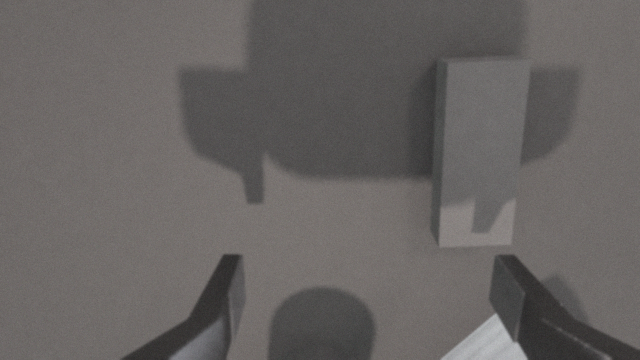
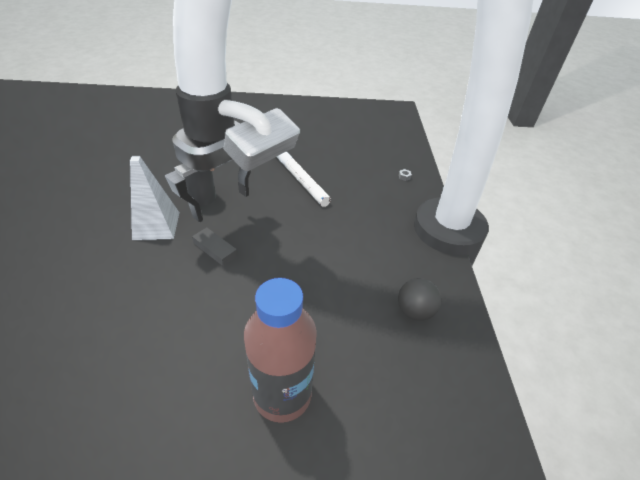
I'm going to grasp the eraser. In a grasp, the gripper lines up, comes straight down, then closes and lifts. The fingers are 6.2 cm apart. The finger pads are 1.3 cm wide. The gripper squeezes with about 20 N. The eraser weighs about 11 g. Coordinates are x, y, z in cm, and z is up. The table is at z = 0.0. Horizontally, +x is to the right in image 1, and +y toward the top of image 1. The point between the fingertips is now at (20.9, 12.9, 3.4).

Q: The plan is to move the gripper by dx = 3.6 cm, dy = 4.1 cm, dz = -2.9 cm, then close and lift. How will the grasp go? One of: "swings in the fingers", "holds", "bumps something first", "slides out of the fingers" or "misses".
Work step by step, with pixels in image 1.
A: Open fingertips: (382, 95) and (605, 95)
Their height above the table: 0.5 cm
Way in: clear.
The fingers overlap it by 0.7 cm from their tips.
Width at the pads: 2.1 cm
Once gripped, the pads press on it head-on.
Weight: about 11 g
Center of mass: (475, 154), 1.7 cm horizontally from the middle of where it's gripped
The pads can hold that.
Answer: holds

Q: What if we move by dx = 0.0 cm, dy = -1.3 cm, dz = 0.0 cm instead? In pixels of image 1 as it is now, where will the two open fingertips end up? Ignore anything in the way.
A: (247, 321) and (485, 321)
